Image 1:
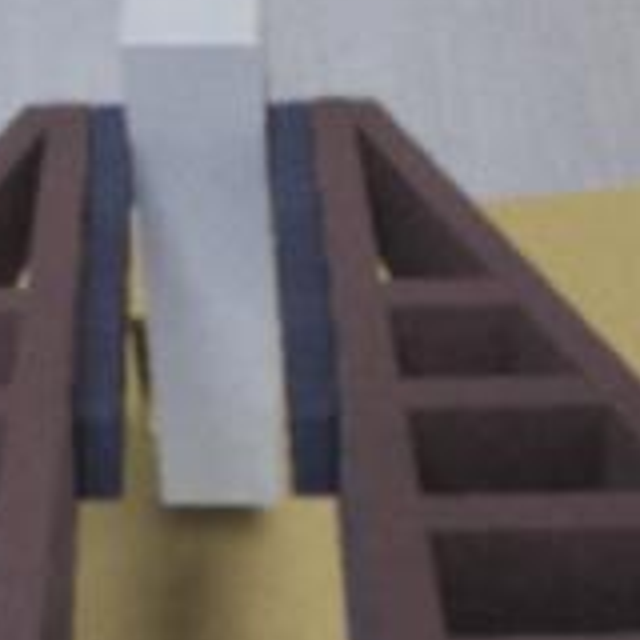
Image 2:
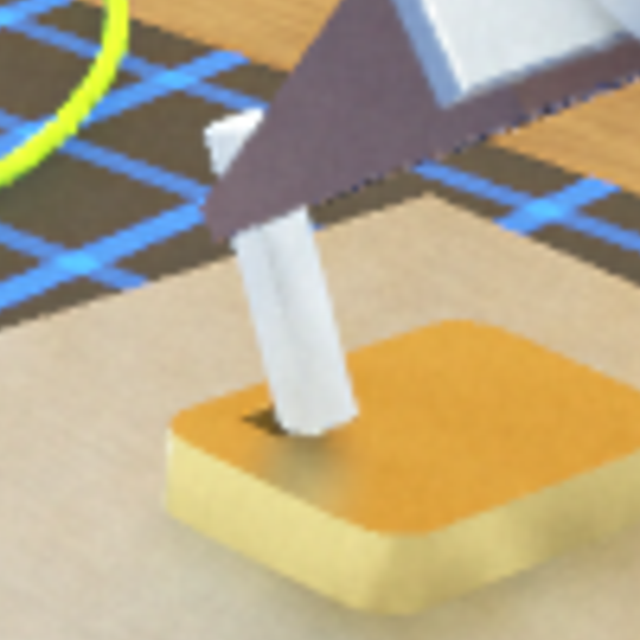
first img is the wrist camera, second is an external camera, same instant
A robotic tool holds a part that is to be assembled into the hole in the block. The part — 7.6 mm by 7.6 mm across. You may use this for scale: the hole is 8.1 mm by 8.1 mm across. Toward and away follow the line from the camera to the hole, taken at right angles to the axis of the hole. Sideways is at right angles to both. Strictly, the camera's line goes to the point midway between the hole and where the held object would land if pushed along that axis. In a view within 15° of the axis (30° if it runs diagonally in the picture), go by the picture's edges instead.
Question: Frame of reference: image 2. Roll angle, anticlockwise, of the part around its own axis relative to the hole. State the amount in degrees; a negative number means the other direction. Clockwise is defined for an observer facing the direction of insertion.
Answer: -12
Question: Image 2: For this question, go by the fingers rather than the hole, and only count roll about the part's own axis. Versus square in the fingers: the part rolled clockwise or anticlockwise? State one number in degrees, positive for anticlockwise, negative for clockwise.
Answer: -3
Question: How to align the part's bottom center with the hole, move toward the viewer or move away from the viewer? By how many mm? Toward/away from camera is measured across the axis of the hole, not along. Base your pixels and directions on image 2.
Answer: 4.1 mm away
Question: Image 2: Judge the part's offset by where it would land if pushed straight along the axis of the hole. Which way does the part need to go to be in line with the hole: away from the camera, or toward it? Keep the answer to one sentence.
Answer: It needs to go away from the camera.
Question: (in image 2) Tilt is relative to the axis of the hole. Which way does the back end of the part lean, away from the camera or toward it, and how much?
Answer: Away from the camera, 8 degrees.
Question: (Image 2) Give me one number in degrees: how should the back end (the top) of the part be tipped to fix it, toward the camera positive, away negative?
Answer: +8°
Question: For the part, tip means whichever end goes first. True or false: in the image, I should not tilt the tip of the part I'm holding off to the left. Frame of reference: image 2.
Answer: False
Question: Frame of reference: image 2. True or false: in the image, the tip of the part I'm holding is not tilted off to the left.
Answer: True
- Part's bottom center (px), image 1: (224, 459)
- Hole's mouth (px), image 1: (197, 369)
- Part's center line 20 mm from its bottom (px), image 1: (211, 263)
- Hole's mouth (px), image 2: (279, 420)
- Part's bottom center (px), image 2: (319, 424)
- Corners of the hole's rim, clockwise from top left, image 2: (237, 416), (278, 402), (320, 423), (280, 437)
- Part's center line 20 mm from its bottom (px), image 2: (284, 285)
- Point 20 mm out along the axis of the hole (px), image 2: (293, 285)
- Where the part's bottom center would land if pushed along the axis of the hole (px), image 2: (318, 436)
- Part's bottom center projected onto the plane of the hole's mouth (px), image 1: (220, 467)
